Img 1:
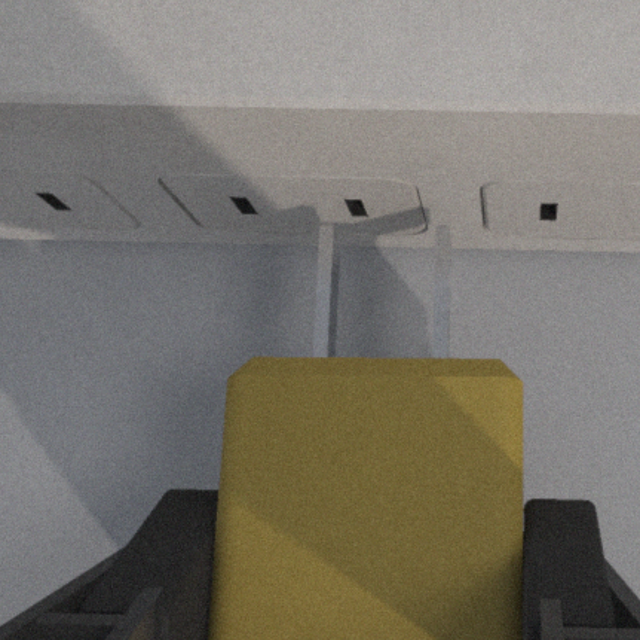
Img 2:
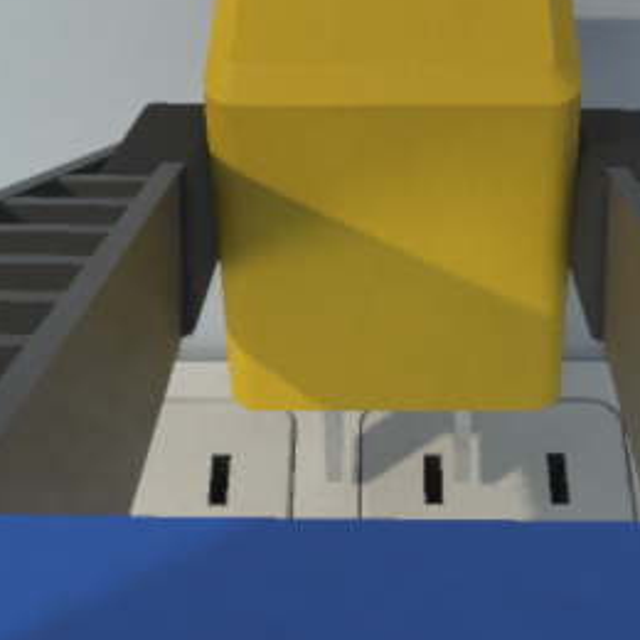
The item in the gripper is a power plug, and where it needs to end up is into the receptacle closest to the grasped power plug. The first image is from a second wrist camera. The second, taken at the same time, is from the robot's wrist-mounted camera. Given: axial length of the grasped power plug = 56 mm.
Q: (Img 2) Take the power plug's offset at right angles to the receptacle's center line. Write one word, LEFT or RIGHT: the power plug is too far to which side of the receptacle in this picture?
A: LEFT

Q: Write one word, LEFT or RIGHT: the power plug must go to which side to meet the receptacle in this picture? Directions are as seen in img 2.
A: RIGHT

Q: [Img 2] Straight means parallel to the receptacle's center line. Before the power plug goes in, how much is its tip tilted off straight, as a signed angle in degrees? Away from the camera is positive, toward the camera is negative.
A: +2°
